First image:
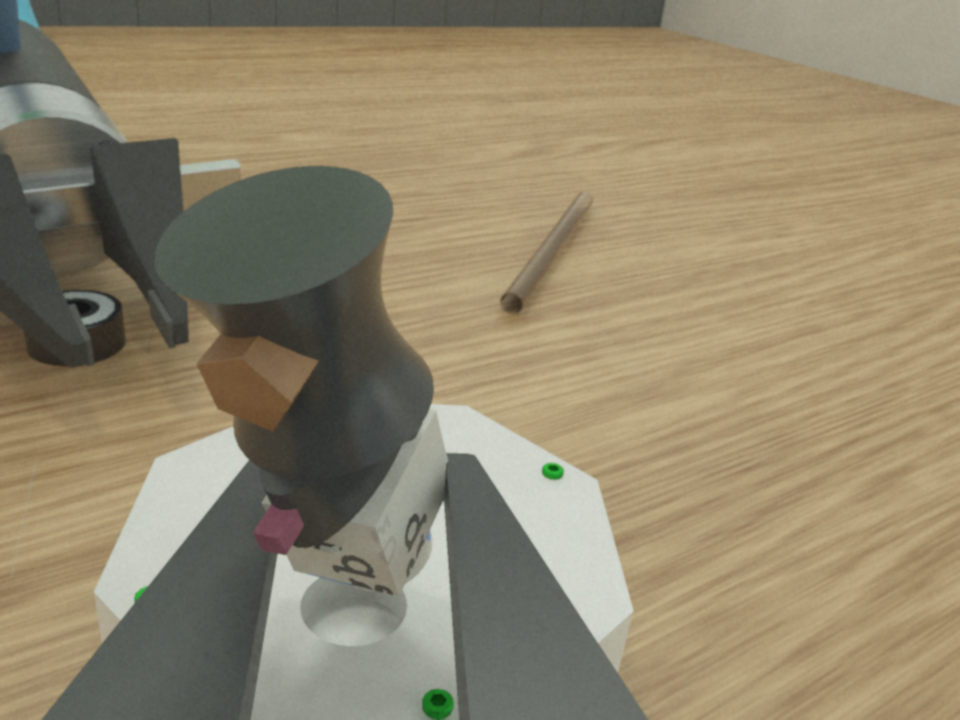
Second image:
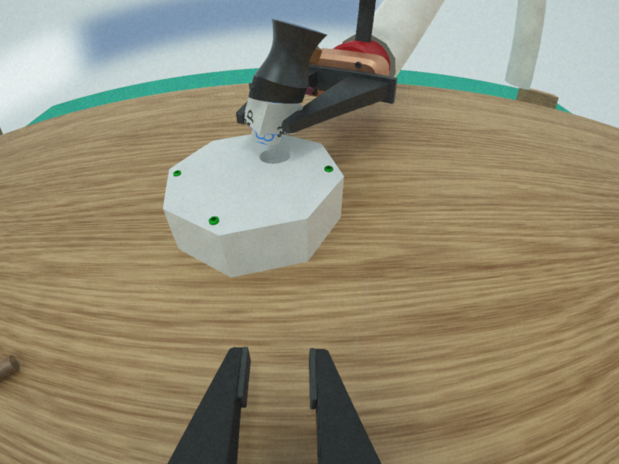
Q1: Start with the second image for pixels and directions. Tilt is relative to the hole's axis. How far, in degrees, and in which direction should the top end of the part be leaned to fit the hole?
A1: 18° to the left

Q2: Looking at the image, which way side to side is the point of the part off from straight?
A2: Left

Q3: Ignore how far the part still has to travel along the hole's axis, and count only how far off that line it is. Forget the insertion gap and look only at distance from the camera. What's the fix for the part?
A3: Move it toward the camera.

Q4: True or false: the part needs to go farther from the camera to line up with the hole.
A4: False

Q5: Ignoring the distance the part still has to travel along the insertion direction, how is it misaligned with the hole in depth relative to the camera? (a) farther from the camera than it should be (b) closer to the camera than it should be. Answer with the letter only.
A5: a

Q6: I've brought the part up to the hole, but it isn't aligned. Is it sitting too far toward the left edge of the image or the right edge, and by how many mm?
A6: The left edge, 4.7 mm

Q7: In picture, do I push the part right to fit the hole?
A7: Yes

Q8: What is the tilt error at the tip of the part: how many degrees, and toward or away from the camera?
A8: 2° toward the camera
